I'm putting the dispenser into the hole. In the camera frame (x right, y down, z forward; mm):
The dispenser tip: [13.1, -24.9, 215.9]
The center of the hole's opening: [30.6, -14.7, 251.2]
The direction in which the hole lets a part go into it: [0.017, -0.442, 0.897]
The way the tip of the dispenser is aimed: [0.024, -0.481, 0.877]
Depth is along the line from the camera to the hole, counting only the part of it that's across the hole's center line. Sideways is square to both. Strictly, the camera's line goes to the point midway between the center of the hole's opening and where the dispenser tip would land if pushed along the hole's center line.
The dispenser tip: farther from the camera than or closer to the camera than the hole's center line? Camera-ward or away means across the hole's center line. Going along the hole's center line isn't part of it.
Closer
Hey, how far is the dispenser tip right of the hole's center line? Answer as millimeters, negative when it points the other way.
-11.5
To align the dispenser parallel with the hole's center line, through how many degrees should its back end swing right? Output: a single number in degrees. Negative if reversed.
+1
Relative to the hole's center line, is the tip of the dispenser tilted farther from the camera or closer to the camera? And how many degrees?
Closer, 2°
